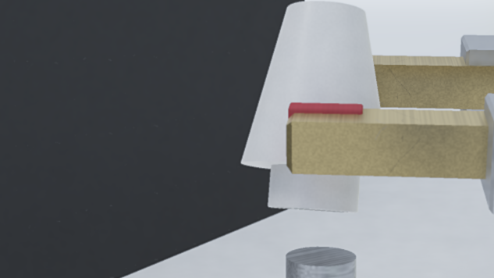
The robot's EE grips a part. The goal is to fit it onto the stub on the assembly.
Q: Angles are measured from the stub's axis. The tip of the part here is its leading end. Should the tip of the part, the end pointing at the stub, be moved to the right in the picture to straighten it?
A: Yes

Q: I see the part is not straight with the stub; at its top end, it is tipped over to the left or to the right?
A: It is tipped to the right.

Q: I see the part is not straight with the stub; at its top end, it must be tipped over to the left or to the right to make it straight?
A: It must be tipped to the left.

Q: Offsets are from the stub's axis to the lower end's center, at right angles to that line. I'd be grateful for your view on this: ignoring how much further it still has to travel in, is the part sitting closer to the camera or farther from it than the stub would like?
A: farther

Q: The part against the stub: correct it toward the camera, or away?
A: toward the camera

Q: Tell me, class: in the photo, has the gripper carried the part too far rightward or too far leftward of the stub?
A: It has carried it too far leftward.

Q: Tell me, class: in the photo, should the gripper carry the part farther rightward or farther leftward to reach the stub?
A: It should carry it farther rightward.

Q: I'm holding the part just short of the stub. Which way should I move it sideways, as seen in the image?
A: Right.

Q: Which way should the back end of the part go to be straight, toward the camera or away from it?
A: Toward the camera, by 14°.

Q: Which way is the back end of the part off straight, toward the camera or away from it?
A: Away from the camera, by 14°.

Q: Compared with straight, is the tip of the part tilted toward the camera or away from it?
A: The tip is tilted 14° toward the camera.
